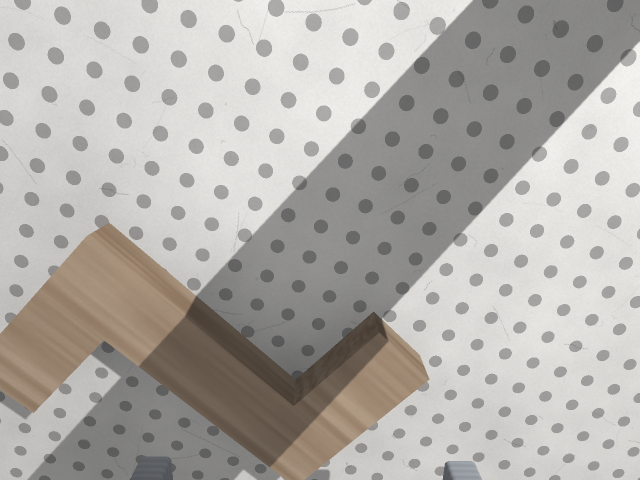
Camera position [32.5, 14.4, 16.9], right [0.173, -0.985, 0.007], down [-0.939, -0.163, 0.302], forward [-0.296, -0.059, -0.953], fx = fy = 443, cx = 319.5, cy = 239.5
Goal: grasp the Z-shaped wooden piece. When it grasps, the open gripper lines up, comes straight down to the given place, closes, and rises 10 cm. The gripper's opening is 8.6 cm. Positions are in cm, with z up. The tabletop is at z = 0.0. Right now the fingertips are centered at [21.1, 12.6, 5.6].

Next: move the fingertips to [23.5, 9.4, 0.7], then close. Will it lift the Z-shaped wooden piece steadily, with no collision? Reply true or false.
false

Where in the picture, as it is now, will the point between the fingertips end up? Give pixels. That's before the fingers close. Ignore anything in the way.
[396, 346]

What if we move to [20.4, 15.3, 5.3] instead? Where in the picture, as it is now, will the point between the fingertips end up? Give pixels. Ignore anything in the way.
[225, 476]
